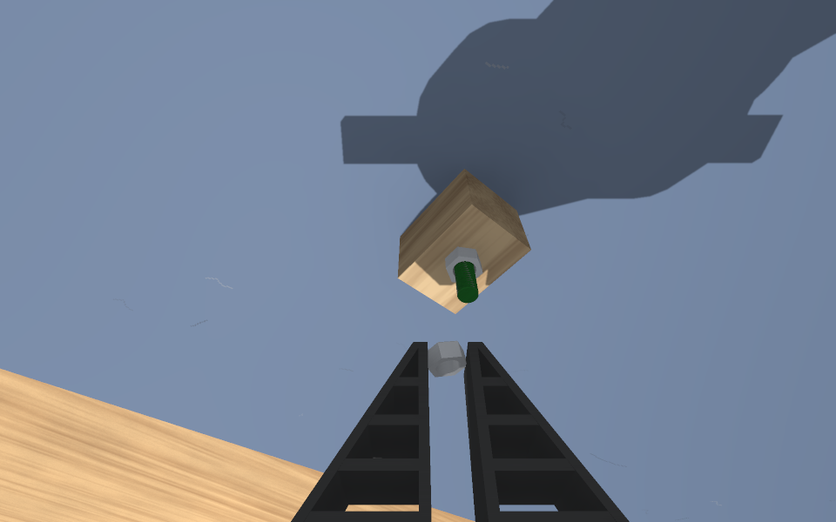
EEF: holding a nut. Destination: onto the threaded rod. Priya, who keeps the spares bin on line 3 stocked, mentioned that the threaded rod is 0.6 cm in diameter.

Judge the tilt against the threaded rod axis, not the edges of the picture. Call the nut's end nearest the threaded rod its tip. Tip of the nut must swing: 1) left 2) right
2
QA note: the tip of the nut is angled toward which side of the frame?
Left
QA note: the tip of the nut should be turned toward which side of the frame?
Right
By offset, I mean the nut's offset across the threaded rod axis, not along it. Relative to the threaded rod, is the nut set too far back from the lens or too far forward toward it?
Too far back from the lens, 12.0 mm.
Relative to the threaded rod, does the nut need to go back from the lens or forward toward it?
Forward toward the lens, 12.0 mm.
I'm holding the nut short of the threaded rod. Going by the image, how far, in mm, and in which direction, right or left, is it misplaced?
8.1 mm, left
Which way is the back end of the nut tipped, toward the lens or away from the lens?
Away from the lens
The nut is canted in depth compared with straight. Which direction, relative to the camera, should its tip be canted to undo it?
Away from the camera
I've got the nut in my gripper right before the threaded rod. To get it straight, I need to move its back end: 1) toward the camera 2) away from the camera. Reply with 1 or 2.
1
